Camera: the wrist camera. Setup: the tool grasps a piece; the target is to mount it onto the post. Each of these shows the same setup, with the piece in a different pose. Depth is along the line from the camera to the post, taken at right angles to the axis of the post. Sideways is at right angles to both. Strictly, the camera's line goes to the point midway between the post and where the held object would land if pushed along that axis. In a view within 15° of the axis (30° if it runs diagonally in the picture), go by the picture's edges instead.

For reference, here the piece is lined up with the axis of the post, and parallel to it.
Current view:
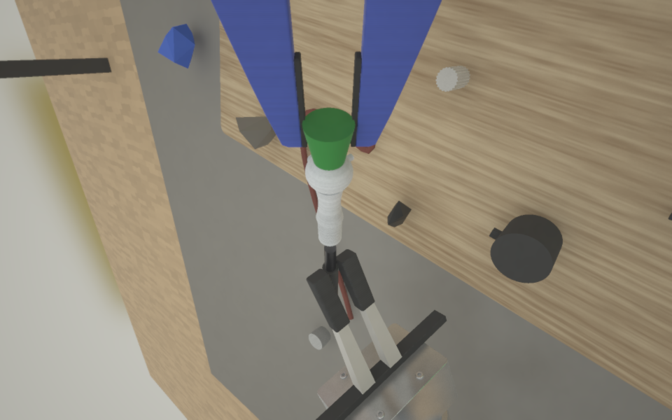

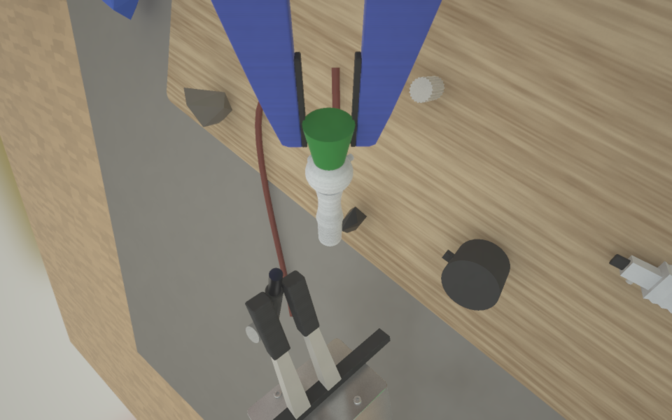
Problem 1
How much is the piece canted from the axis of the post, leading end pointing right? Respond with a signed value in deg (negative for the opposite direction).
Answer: 10.6
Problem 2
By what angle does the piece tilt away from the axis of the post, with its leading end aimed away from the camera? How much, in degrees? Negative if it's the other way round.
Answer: -2.0
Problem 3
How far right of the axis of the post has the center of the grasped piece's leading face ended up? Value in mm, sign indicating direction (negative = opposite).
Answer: 19.5
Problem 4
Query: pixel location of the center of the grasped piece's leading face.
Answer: (330, 236)
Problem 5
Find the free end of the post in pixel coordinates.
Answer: (276, 274)
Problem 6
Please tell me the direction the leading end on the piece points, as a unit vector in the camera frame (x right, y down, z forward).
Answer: [-0.01, 0.59, 0.81]

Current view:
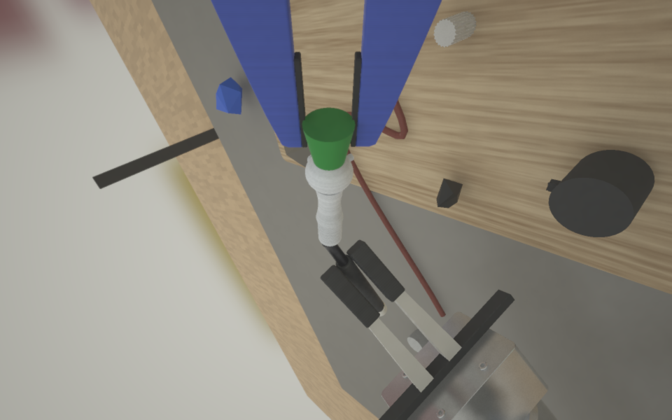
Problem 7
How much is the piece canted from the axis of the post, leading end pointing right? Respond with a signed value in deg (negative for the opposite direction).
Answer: -18.3
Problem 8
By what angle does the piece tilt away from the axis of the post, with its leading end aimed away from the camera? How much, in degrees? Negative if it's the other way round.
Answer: 13.8
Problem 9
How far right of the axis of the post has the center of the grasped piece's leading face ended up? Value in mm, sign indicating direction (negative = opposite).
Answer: 2.3
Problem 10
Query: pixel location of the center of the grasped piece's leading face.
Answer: (330, 236)
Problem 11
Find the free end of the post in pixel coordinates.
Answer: (327, 241)
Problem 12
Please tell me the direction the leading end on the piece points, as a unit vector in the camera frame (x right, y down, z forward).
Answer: [-0.01, 0.59, 0.81]

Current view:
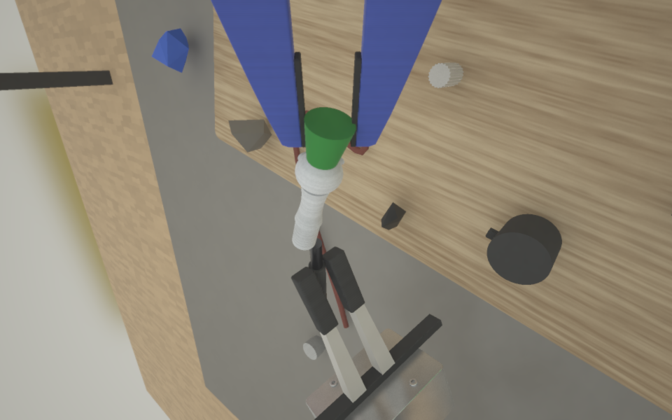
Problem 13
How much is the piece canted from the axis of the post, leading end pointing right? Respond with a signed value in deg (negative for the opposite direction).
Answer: -11.1
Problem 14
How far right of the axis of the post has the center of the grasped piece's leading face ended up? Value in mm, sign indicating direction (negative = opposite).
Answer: -5.2
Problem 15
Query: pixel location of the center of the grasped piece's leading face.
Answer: (303, 240)
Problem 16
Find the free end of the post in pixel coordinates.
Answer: (315, 243)
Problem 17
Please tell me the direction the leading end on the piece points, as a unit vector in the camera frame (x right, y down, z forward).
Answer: [-0.20, 0.62, 0.76]

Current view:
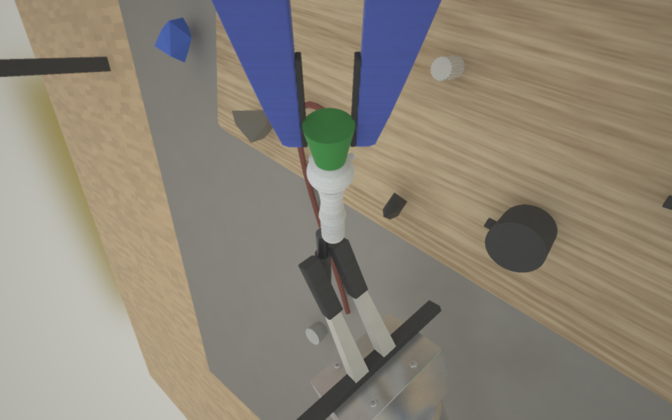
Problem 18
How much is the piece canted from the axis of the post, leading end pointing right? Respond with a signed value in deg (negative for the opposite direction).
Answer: 1.3
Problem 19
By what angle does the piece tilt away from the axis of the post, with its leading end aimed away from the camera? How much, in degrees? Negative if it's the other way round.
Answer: 1.6
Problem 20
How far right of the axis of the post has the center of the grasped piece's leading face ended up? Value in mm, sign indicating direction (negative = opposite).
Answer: 5.5
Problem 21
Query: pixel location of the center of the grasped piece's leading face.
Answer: (333, 233)
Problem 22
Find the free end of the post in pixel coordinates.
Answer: (321, 233)
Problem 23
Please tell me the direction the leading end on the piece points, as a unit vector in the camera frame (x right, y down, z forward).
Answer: [0.02, 0.56, 0.83]

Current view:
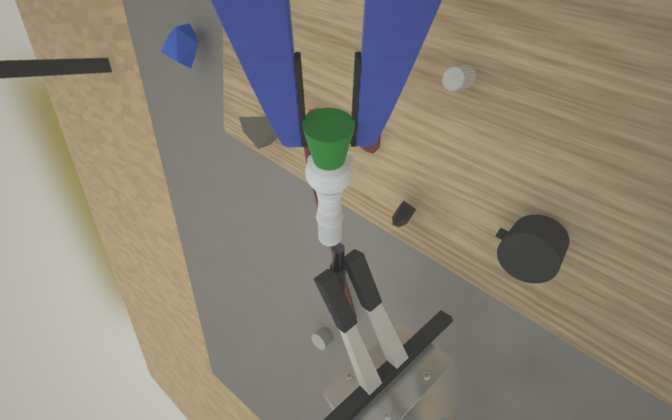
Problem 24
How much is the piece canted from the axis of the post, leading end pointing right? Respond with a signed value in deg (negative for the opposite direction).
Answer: 0.0
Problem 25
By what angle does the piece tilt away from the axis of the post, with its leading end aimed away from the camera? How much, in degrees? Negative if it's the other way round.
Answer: 0.0
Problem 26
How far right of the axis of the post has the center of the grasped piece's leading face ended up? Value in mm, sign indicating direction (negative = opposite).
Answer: -4.1
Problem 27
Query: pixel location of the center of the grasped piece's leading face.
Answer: (330, 236)
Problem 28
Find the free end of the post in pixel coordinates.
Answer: (338, 248)
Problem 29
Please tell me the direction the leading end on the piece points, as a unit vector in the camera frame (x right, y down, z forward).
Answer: [-0.01, 0.59, 0.81]
